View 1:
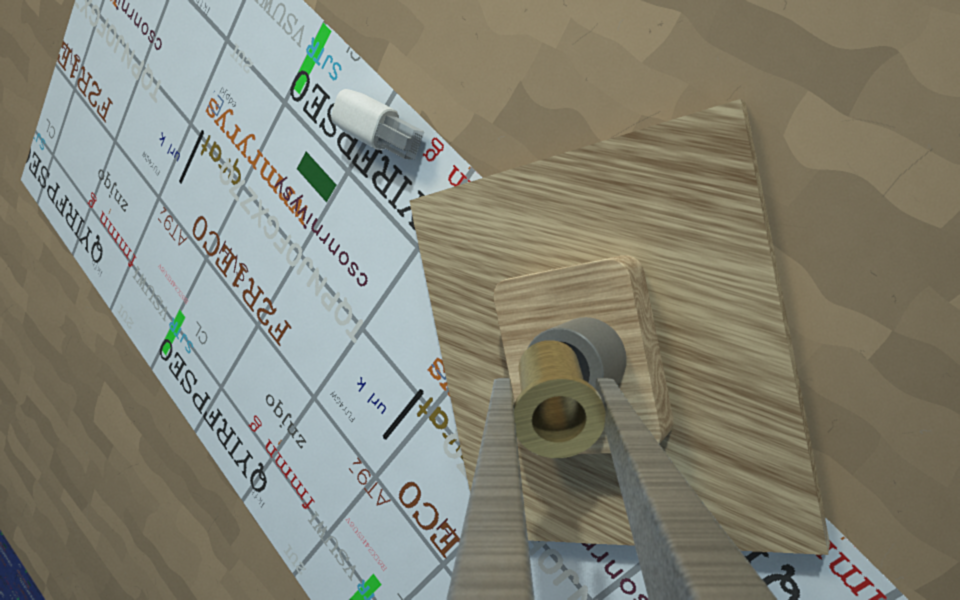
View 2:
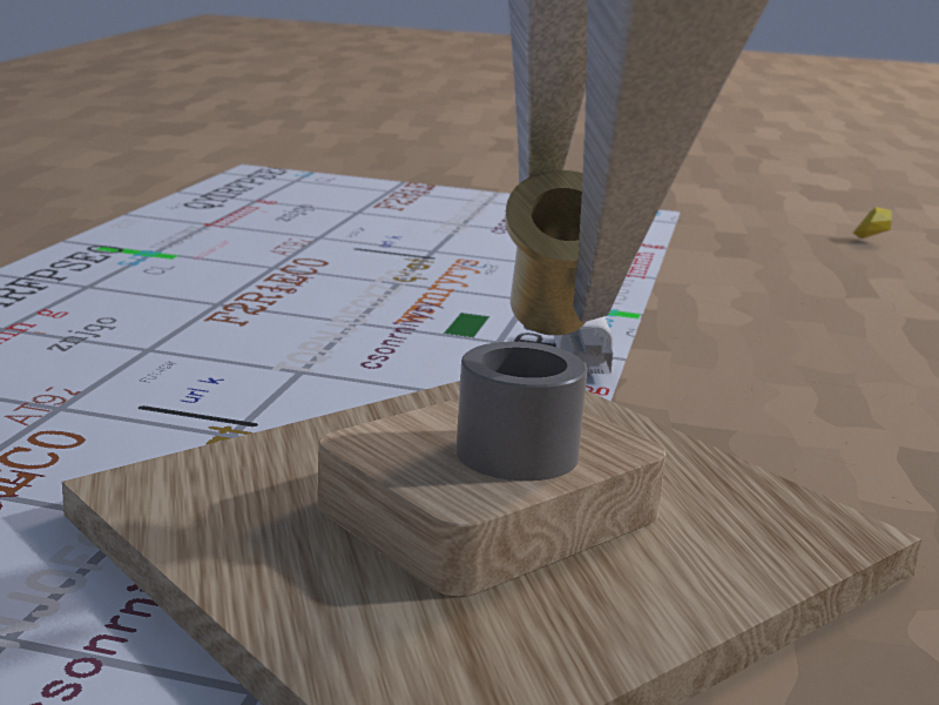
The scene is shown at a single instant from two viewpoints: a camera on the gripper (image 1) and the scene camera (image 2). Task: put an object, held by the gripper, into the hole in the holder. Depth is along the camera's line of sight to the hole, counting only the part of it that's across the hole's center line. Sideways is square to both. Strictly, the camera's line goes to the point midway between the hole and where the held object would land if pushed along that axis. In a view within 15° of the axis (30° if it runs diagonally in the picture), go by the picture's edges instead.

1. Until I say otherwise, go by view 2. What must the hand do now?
Swing the object's back end 2.9° to the left and 33.8° further from the camera, pivoting on its leading end. Move the object 4.3 mm to the left and 0.8 mm nearer to the camera. Then guide it straight in.
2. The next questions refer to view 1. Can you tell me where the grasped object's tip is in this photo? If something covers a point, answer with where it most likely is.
[548, 367]
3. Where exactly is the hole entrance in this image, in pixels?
[561, 370]
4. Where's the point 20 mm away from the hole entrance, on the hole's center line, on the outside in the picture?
[530, 387]
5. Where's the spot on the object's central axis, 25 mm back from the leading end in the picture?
[558, 418]
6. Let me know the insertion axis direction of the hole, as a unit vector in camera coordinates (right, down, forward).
[0.52, -0.13, 0.85]
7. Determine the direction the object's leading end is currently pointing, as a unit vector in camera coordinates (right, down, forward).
[0.00, -0.39, 0.92]
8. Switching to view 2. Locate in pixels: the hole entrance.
[524, 362]
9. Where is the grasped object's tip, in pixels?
[551, 302]
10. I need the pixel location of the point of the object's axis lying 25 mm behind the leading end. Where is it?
[566, 215]
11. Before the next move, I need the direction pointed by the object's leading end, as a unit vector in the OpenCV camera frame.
[-0.05, 0.59, 0.81]
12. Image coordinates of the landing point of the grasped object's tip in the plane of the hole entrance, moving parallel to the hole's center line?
[546, 362]
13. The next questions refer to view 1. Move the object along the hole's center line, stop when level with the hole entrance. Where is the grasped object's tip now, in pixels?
[567, 357]
